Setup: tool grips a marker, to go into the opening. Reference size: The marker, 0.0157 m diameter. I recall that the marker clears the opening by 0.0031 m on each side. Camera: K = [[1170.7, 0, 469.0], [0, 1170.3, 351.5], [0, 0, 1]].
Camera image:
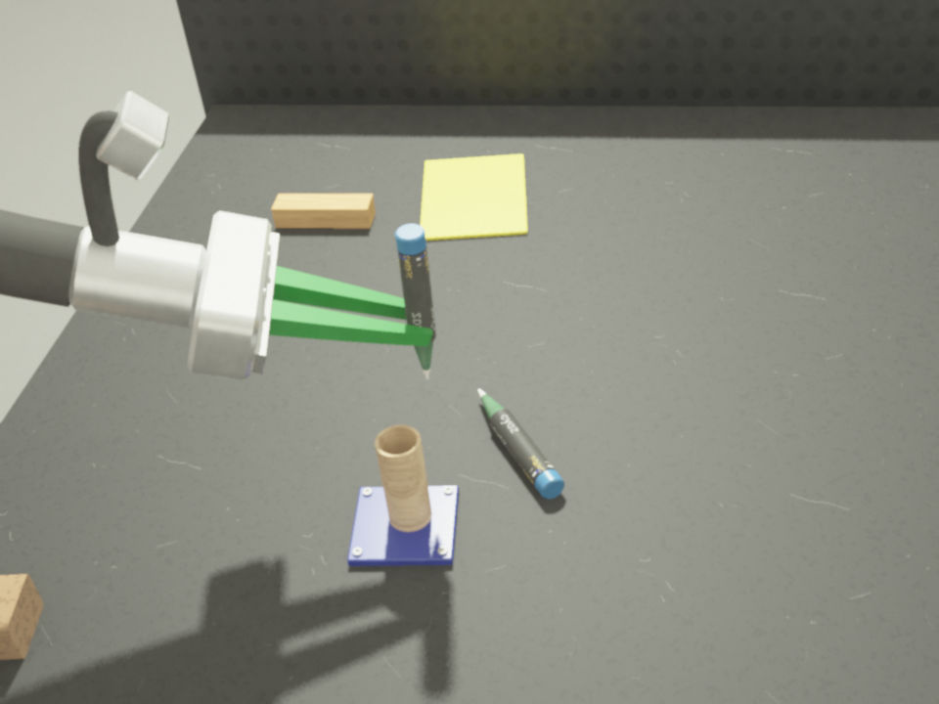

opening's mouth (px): (397, 440)
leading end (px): (427, 378)
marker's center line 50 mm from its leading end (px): (419, 311)
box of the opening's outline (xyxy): [378, 427, 417, 454]
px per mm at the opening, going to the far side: 1.2
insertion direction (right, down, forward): [0.08, 0.76, 0.64]
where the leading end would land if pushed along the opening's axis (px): (429, 390)
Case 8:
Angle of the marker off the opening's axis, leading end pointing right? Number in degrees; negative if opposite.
-1.0
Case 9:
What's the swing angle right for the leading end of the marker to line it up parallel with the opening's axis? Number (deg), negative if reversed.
+1.0
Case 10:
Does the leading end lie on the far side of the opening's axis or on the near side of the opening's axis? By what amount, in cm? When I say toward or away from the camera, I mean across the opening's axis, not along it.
far side, 3.8 cm
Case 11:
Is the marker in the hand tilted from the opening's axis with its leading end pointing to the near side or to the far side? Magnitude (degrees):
far side, 0.9°
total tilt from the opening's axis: 1.3°
